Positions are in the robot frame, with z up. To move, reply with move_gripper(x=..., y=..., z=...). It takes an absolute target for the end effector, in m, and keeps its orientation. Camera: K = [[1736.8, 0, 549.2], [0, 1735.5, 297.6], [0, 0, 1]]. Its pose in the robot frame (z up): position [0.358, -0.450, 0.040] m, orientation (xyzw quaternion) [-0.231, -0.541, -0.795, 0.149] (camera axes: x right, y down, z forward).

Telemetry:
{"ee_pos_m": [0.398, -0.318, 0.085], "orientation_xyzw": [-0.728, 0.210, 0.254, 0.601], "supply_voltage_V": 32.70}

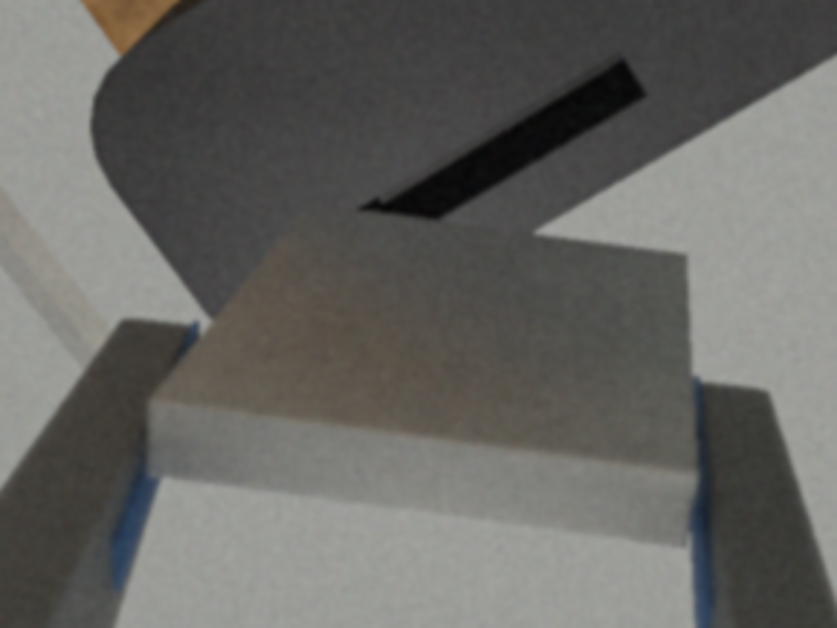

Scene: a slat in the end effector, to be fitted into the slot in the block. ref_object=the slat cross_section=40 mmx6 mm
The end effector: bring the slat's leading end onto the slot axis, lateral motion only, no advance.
move_gripper(x=0.398, y=-0.318, z=0.082)
